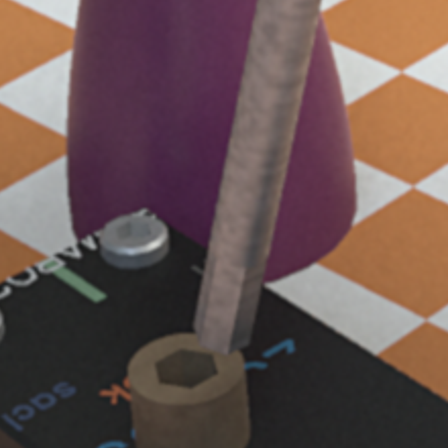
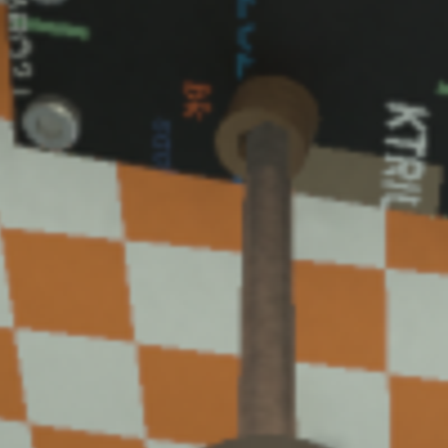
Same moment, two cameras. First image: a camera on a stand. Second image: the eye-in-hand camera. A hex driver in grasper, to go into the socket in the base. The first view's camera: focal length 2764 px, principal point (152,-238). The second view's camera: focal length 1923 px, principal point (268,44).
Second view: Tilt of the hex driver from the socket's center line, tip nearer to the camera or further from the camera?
further
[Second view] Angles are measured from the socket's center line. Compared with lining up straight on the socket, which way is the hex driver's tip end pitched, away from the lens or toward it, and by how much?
Away from the lens, 9.7°
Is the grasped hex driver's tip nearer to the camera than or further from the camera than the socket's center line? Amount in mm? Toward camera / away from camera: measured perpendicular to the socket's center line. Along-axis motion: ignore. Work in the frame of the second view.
nearer, 3.3 mm
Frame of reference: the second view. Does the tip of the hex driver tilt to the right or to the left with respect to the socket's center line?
left
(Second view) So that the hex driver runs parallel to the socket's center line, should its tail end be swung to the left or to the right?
left
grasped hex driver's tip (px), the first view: (220,337)
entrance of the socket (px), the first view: (186,368)
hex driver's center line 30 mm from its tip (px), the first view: (278,56)
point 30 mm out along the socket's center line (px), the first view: (156,63)
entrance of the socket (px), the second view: (260,148)
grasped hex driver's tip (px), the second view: (267,139)
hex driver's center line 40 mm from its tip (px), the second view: (267,364)
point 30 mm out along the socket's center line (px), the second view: (185,325)
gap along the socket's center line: 2.3 mm
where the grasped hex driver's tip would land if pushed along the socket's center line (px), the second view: (272,127)
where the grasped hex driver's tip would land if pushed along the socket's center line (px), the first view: (222,359)
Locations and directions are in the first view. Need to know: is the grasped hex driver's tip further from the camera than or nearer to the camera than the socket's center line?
further
